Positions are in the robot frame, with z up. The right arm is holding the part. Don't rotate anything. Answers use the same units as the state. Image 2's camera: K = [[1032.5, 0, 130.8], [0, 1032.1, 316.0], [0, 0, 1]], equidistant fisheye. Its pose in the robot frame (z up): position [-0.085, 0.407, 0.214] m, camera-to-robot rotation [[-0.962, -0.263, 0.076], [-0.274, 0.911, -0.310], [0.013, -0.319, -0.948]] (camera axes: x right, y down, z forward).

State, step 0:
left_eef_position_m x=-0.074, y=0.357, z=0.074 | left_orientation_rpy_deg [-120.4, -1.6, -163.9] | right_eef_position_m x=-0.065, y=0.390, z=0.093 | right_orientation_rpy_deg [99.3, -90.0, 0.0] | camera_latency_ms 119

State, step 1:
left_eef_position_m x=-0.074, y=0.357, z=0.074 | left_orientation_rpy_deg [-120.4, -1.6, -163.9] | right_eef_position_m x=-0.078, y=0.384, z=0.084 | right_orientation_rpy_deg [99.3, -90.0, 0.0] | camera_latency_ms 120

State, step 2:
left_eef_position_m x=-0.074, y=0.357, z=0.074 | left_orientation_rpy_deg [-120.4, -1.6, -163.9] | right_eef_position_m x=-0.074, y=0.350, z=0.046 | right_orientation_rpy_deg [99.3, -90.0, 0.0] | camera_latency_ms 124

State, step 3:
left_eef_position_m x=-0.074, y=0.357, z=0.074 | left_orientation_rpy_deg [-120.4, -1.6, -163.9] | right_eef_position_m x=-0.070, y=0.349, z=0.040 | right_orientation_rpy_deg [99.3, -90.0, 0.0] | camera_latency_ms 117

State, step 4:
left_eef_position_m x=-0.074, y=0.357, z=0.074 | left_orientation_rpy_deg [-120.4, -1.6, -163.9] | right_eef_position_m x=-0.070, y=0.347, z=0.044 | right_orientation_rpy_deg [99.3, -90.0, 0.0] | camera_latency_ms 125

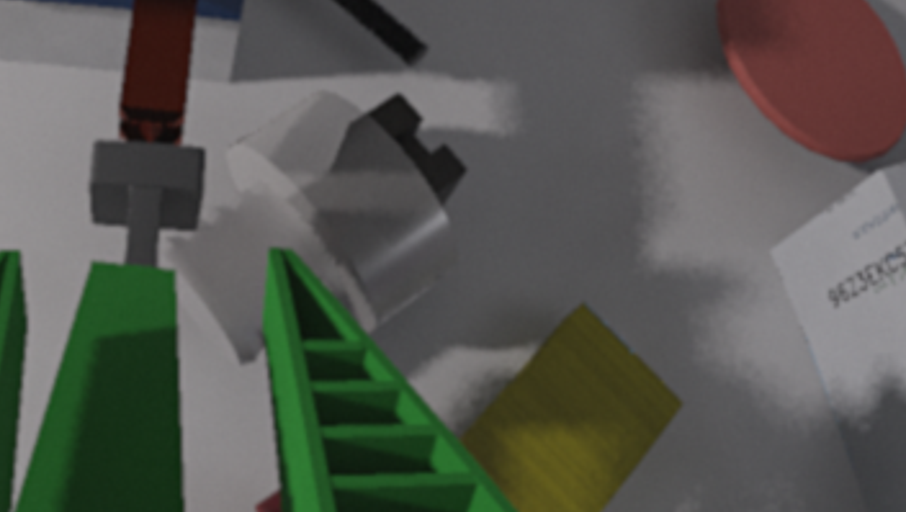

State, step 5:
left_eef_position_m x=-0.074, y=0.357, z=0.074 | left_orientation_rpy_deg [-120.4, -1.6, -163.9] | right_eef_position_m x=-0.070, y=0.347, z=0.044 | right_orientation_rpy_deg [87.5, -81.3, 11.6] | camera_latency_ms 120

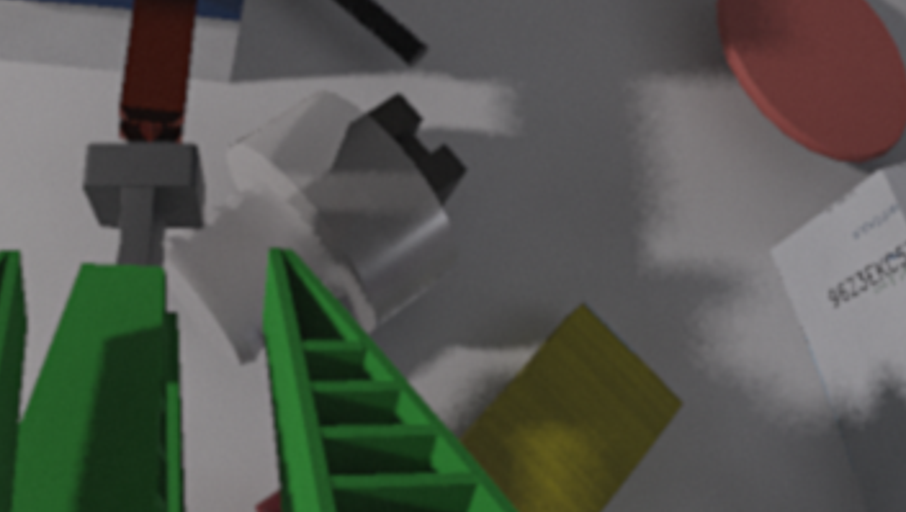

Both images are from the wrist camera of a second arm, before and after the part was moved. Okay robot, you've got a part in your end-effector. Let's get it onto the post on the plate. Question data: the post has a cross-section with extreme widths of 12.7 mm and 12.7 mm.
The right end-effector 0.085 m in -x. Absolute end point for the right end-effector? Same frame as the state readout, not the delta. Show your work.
Now at x=-0.070, y=0.347, z=0.044
Move by x=-0.085, y=0.000, z=0.000
x: -0.070 - 0.085 = -0.155
y: 0.347 + 0.000 = 0.347
z: 0.044 + 0.000 = 0.044
=> x=-0.155, y=0.347, z=0.044
